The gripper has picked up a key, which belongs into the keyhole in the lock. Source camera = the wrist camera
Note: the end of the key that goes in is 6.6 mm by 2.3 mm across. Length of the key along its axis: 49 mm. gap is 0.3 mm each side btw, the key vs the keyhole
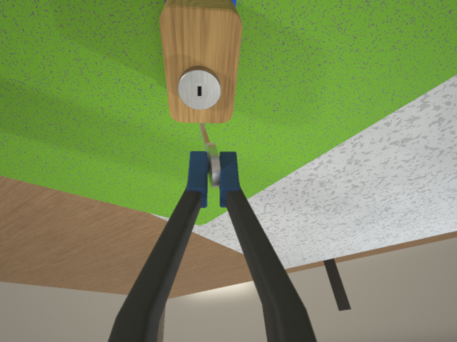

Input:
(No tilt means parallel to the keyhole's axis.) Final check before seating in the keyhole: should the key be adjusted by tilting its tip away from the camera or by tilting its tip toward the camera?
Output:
It should be adjusted by tilting its tip 10° toward the camera.

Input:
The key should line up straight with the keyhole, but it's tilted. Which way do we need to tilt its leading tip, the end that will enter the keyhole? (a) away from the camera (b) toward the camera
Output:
b

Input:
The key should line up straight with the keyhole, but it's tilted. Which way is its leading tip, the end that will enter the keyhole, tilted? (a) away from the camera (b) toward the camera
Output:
a

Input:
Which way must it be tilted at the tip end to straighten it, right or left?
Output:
right

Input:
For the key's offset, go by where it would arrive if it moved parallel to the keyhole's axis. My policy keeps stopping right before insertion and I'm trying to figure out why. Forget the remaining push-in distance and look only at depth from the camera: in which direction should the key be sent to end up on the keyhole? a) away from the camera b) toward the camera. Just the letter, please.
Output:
b

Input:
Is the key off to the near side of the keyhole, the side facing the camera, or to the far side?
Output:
far
